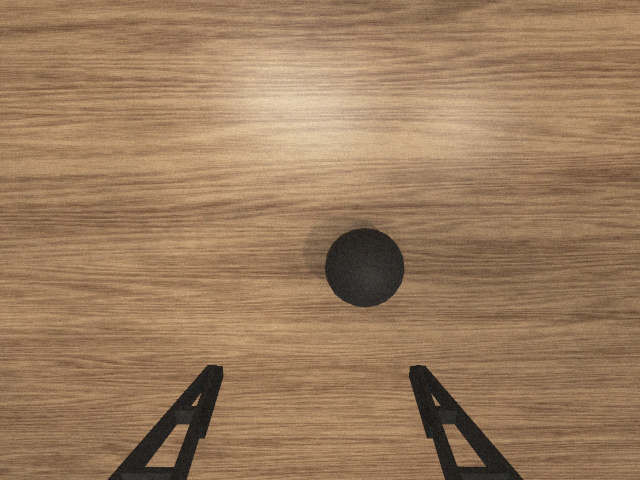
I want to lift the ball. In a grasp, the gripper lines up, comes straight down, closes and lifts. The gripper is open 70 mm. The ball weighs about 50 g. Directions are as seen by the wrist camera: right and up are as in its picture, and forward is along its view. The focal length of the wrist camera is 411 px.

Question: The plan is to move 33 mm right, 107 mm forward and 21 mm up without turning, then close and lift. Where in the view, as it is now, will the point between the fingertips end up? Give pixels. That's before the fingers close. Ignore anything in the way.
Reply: (370, 284)

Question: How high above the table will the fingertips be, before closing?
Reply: 51 mm

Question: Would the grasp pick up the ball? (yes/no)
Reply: no

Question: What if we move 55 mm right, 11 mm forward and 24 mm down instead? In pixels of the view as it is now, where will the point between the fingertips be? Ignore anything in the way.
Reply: (453, 419)

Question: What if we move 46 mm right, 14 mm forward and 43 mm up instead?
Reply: (428, 254)

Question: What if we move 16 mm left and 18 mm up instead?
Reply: (274, 323)

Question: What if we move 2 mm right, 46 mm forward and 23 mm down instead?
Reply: (320, 387)
